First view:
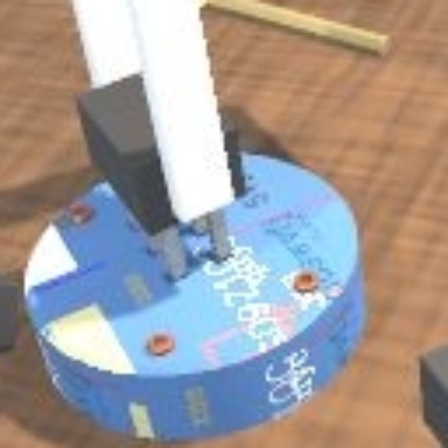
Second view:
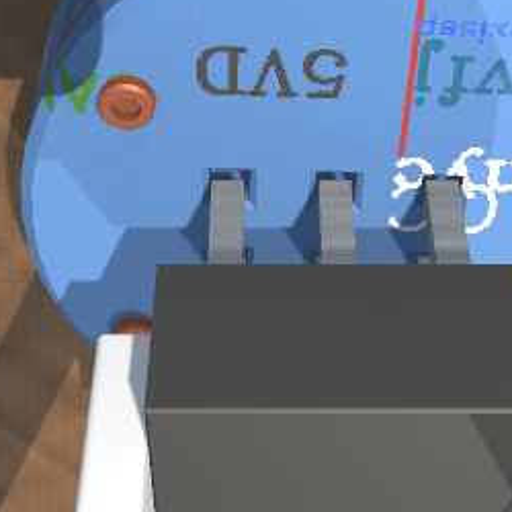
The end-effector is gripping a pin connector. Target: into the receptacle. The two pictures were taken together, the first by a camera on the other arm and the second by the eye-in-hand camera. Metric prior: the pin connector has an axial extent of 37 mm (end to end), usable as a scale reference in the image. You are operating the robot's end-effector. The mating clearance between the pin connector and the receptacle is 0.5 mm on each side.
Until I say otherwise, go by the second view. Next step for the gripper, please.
Twist the pin connector 2° clockwise, as seen from its back end. Then guide it straight in.
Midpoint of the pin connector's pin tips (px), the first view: (179, 237)
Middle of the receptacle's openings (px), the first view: (179, 237)
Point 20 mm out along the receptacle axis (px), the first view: (164, 171)
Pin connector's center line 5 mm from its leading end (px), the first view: (176, 221)
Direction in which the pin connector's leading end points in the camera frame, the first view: [0.14, 0.75, 0.64]
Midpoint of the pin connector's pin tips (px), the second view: (332, 231)
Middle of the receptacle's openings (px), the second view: (331, 230)
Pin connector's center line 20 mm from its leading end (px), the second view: (339, 360)
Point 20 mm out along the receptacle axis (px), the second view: (338, 360)
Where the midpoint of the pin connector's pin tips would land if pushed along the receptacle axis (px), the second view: (332, 230)
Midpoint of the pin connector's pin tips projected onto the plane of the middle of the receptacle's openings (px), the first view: (179, 237)
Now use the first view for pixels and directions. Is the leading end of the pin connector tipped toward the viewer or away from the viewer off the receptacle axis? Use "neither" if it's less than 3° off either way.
neither
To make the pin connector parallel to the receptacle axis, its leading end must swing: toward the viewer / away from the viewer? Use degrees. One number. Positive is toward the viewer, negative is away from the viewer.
0
